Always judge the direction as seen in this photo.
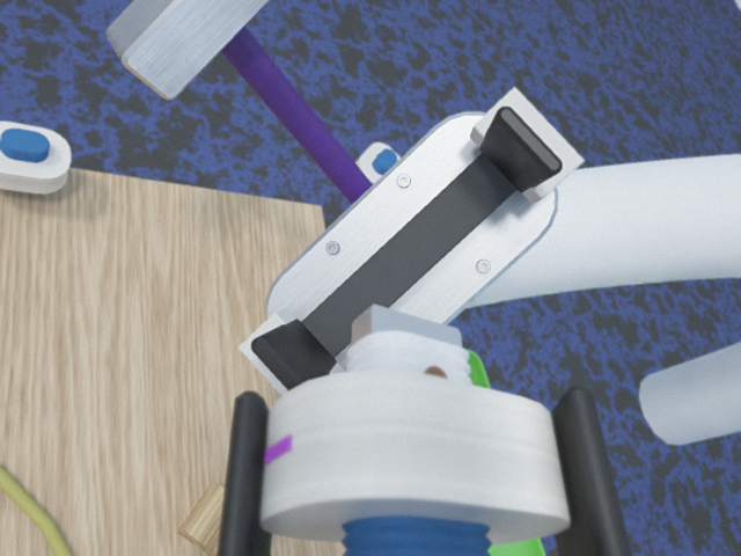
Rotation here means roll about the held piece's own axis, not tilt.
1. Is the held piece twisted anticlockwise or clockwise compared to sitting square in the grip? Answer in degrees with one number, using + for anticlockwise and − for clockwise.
-31

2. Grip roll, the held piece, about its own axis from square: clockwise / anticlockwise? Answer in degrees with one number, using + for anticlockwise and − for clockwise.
-31
